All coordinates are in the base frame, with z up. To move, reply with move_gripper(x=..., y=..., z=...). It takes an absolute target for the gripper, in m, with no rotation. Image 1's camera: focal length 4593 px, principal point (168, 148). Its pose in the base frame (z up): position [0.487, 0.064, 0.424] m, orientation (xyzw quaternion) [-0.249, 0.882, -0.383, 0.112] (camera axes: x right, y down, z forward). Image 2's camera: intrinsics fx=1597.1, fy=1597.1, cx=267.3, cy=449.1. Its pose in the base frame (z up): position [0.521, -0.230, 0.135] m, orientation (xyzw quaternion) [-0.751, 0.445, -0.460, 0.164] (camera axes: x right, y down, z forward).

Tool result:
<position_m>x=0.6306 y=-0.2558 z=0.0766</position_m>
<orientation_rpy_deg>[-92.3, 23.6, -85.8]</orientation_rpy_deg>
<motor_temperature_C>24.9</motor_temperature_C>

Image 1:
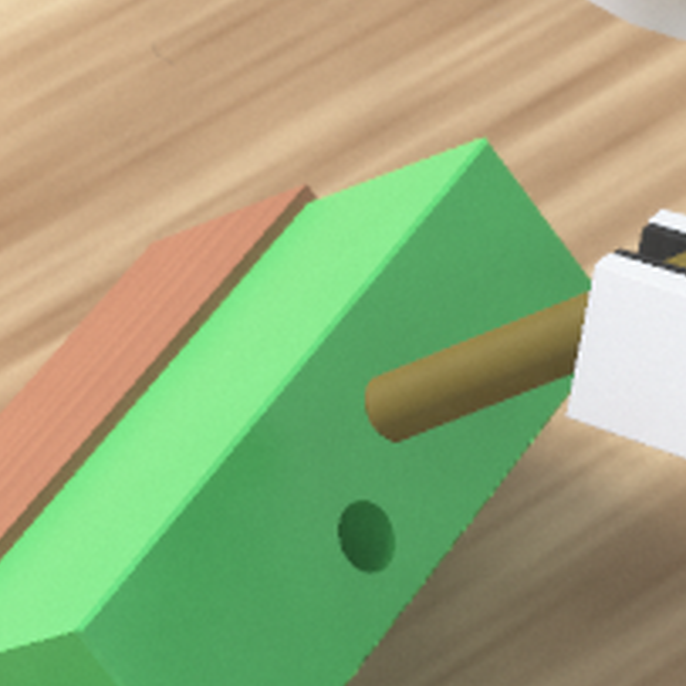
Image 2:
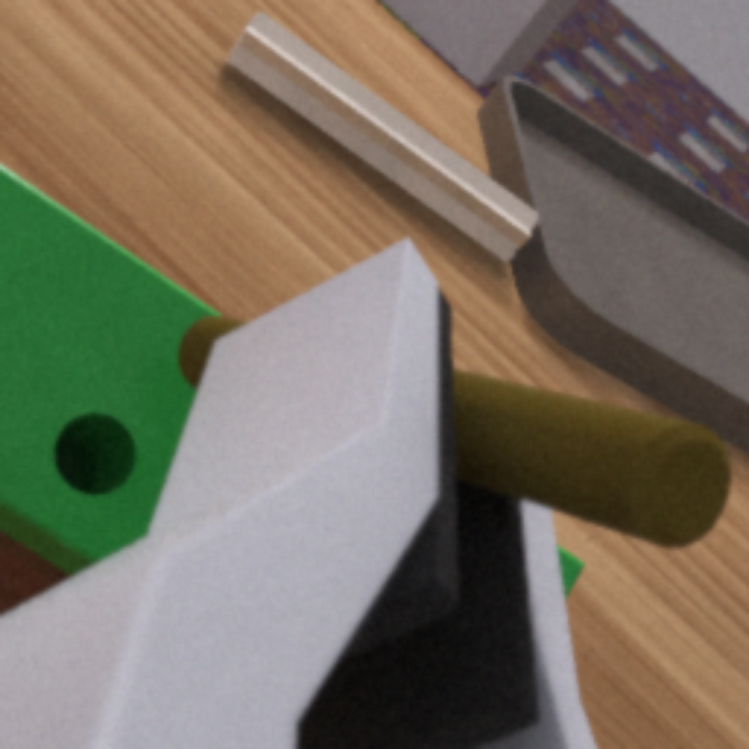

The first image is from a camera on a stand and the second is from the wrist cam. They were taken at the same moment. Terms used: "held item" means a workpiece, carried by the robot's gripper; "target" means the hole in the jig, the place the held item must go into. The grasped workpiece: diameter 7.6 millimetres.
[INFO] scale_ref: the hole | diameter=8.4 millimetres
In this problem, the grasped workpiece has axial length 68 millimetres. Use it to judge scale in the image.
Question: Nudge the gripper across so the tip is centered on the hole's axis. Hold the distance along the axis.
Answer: move_gripper(x=0.6218, y=-0.2526, z=0.0674)

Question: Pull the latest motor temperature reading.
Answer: 24.9 C
